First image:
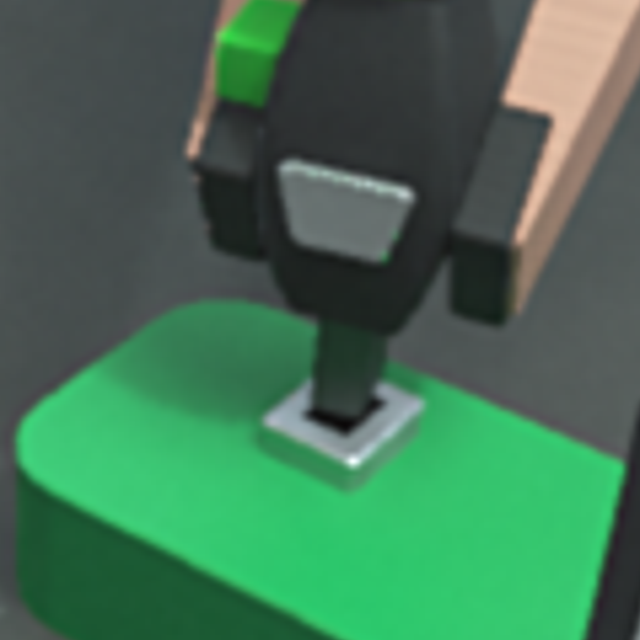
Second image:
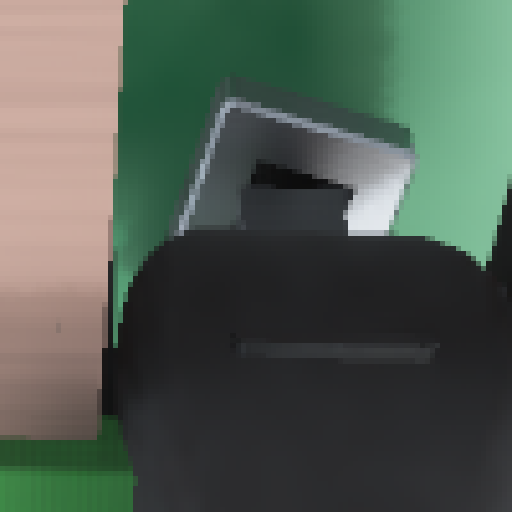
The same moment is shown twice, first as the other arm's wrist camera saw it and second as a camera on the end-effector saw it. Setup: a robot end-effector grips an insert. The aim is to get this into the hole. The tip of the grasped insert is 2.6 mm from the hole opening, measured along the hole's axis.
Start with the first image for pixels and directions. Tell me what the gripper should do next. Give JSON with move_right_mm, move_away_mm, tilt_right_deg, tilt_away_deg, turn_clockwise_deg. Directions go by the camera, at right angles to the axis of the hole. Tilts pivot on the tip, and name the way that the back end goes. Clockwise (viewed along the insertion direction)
{"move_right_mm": 0.0, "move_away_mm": 0.0, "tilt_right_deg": 0, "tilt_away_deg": 0, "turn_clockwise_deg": 15}
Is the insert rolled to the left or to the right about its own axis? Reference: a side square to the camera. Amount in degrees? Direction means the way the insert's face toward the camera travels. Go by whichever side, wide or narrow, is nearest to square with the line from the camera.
Can't tell exactly from this view: somewhere between 28° left and 0°. I'd look again from closer, or from another side.
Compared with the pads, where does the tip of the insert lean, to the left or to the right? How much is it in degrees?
Right, 2°
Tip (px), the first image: (346, 391)
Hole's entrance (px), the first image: (344, 409)
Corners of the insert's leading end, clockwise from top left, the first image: (332, 366), (382, 378), (360, 418), (310, 405)
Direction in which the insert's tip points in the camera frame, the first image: [-0.07, 0.72, 0.70]
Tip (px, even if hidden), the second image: (285, 252)
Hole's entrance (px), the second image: (283, 238)
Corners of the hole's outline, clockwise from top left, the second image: (257, 159), (356, 188), (307, 314), (211, 286)
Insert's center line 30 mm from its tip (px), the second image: (309, 458)
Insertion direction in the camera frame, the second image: [0.05, -0.51, 0.86]
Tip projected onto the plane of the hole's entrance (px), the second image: (283, 237)
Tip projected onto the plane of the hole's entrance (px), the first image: (344, 409)
